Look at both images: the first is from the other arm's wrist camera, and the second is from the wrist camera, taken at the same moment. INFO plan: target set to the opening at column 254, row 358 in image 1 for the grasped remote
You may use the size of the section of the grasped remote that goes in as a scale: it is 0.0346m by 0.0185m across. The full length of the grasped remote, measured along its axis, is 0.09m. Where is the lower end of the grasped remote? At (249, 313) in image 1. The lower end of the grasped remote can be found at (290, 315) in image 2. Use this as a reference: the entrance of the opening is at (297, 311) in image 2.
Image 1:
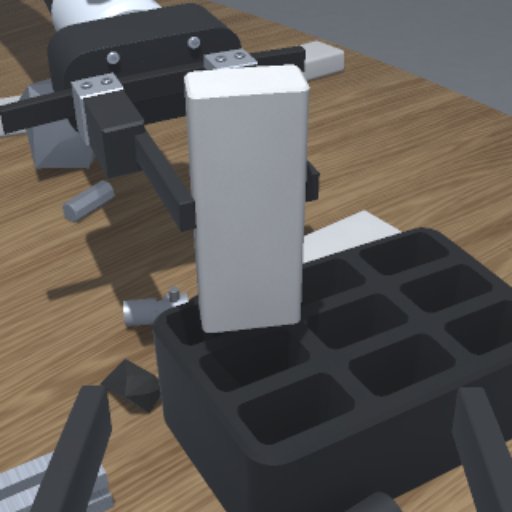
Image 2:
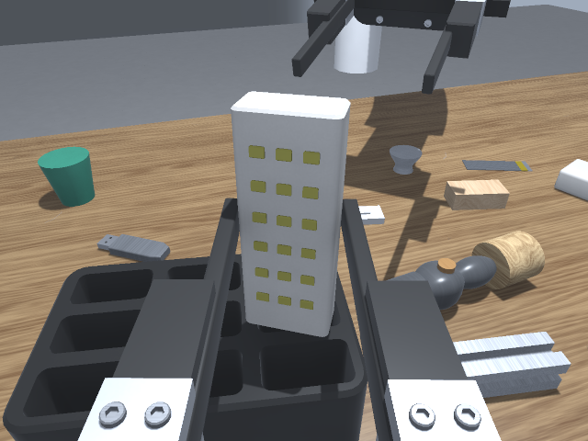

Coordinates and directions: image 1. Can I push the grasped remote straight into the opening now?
No. Swing the grasped remote's upper end 3° farther from the camera, pivoting on its lower end. Roll it 21° counterclockwise, as seen from its upper end. Move the grasped remote 1.8 mm right and 12.4 mm closer to the camera. Then guide it straight in.
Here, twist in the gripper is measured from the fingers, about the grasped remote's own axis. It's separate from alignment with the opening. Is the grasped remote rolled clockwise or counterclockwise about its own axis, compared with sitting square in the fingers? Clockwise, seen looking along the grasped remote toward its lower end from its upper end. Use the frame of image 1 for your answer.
clockwise
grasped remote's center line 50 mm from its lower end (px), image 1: (247, 194)
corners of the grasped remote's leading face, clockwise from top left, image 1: (200, 303), (289, 293), (298, 323), (206, 333)
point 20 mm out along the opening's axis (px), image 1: (254, 314)
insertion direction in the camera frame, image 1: [-0.01, 0.69, 0.72]
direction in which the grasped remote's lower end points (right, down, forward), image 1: [-0.01, 0.66, 0.75]
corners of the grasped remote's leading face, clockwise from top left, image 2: (259, 295), (332, 308), (325, 337), (247, 322)
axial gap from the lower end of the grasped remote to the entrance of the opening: 10.8 mm
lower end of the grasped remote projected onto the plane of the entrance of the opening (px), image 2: (290, 332)
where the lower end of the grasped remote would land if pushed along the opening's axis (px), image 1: (249, 336)
